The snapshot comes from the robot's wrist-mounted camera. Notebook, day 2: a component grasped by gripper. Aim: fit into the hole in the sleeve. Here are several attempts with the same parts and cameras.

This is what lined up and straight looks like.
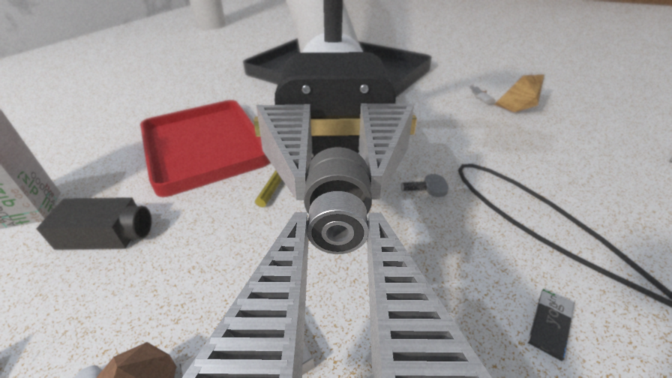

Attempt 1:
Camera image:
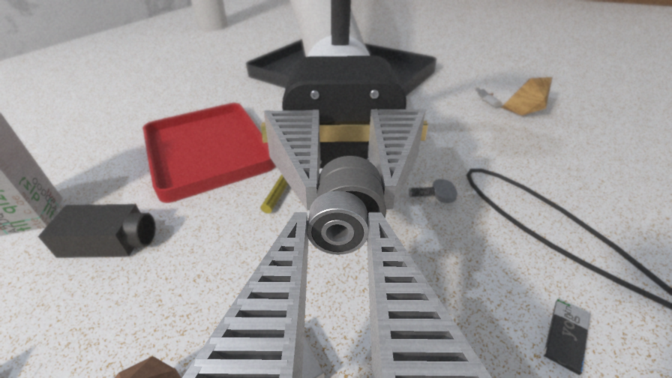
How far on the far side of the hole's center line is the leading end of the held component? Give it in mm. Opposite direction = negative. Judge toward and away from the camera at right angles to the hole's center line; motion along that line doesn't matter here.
-0.7

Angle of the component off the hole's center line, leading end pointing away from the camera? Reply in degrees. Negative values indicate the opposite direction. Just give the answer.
2
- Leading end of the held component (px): [338, 214]

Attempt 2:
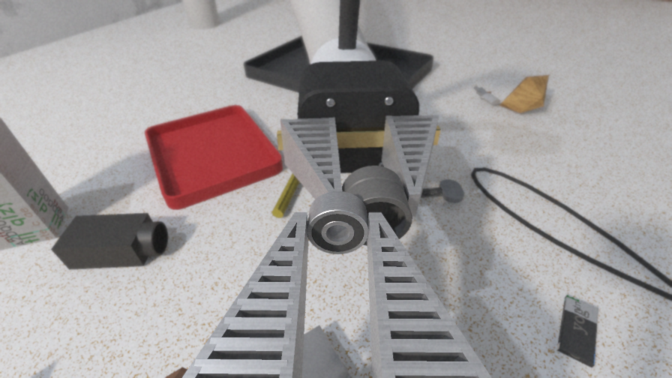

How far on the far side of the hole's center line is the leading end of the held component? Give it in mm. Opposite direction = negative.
-8.8

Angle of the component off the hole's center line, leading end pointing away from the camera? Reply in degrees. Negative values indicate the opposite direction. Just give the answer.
1
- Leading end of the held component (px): [337, 214]

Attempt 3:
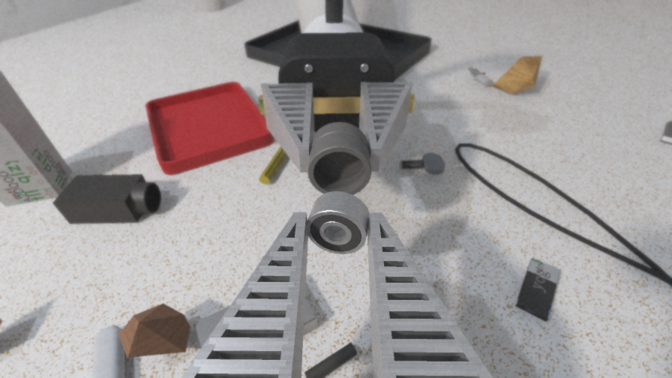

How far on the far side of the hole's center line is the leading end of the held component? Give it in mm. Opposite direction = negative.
3.1
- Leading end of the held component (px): [341, 213]

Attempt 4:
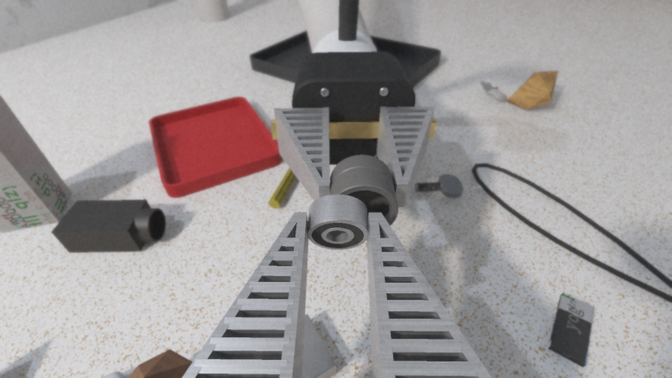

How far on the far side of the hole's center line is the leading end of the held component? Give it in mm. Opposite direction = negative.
-4.4

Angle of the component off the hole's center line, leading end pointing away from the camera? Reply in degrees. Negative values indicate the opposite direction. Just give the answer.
-15
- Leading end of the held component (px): [337, 211]

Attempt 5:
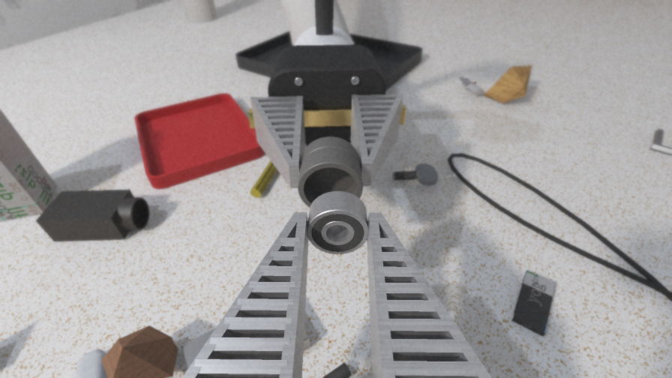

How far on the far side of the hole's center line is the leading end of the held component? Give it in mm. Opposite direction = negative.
0.0

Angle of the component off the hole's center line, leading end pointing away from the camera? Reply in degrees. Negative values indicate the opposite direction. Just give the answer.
1
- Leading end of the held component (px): [337, 214]

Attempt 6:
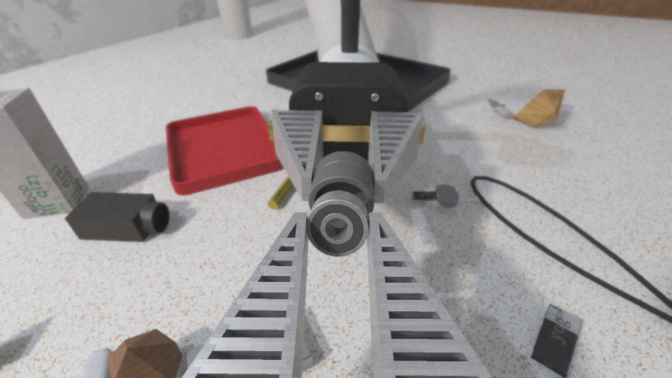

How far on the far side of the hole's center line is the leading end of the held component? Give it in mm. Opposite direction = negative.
-2.0

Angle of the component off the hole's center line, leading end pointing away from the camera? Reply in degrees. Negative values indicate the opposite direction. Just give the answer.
18
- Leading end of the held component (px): [339, 218]

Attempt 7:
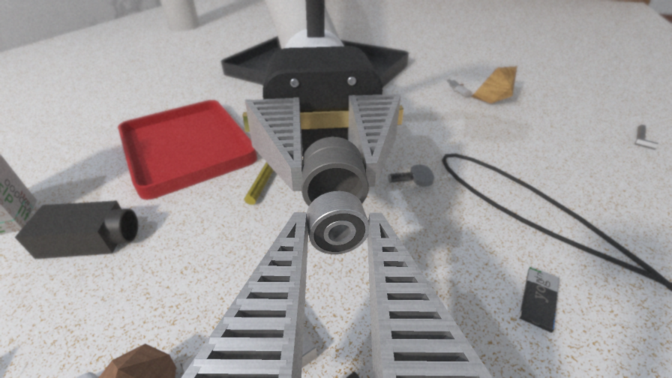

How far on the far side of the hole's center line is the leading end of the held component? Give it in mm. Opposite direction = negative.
2.9
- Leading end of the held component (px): [334, 214]
